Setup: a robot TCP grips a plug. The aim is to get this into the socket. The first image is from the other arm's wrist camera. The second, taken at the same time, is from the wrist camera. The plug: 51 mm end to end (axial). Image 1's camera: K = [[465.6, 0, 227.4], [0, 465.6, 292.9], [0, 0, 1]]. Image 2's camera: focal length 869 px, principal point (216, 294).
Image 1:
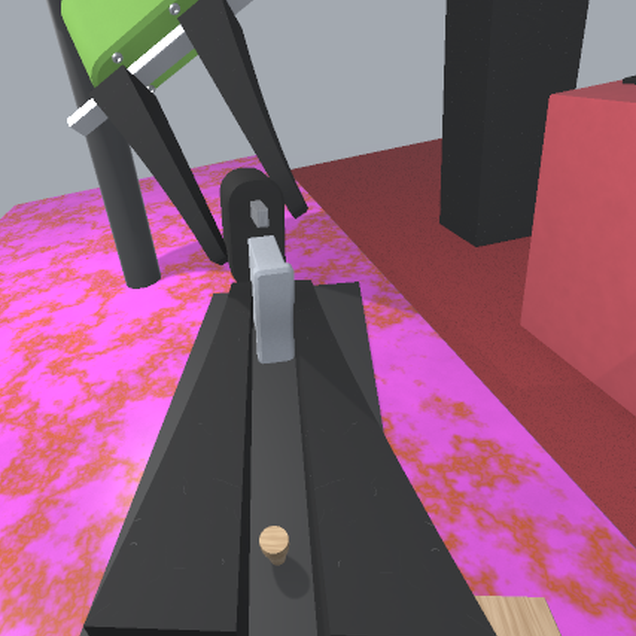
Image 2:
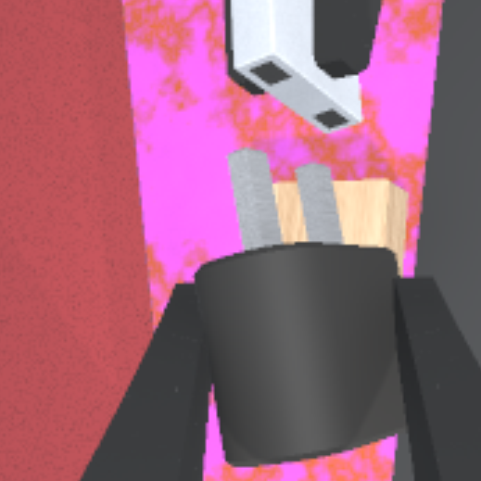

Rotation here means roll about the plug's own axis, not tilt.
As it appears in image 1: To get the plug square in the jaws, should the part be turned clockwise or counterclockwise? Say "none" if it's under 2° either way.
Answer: Counterclockwise
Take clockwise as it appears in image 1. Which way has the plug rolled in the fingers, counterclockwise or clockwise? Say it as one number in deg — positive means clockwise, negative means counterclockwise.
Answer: 31.0
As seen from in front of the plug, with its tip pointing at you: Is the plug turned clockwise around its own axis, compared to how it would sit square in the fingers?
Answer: Yes
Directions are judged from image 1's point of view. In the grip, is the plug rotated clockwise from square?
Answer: Yes
